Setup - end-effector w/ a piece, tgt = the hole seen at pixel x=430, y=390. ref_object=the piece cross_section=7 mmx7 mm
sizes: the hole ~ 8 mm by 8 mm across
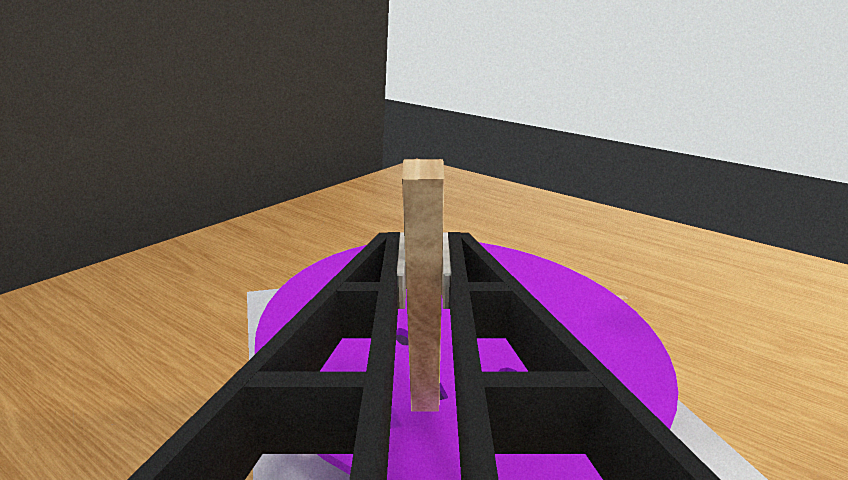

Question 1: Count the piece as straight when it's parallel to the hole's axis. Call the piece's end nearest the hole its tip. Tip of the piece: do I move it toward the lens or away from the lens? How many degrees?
Toward the lens, 13°
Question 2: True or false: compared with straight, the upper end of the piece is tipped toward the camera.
True
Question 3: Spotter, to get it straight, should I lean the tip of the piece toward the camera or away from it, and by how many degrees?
Toward the camera, 13°
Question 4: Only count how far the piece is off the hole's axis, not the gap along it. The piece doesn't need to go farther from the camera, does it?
Yes, it does.
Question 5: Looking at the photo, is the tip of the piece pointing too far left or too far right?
It's pointing too far right.
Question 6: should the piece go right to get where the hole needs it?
yes
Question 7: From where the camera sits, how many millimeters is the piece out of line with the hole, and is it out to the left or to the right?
1.2 mm, to the left
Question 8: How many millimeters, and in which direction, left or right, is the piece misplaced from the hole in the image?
1.2 mm, left
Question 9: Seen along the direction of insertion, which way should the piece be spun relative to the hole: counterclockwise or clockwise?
It should be spun counterclockwise.
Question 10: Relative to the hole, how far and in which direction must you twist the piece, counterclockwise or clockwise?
Twist it 19° counterclockwise.
